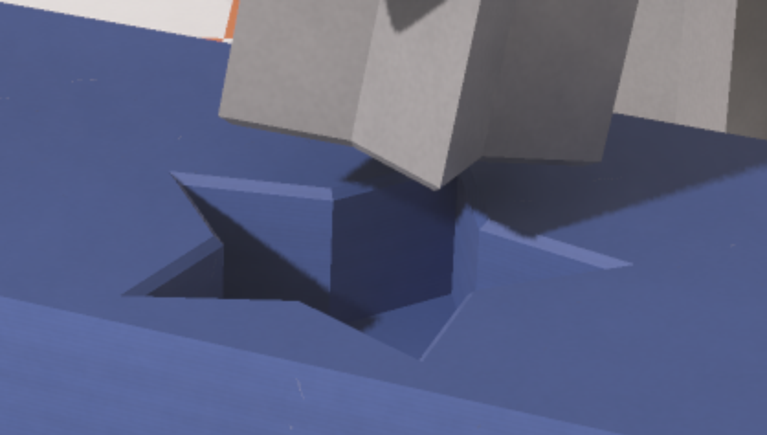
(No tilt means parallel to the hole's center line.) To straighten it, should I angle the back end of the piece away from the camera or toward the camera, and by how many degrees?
Toward the camera, 4.7 degrees

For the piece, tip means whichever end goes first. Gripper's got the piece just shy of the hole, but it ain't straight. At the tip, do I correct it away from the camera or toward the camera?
Away

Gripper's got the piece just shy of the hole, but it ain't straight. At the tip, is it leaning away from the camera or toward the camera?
Toward

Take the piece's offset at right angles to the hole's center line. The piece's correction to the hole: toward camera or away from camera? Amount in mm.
Toward camera, 16 mm.

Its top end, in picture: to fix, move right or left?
left

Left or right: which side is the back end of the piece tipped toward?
Right

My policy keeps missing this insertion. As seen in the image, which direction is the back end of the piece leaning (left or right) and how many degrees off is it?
Right, 9.0 degrees

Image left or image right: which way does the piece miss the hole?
Image right

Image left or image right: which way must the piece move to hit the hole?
Image left

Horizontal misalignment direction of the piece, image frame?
right
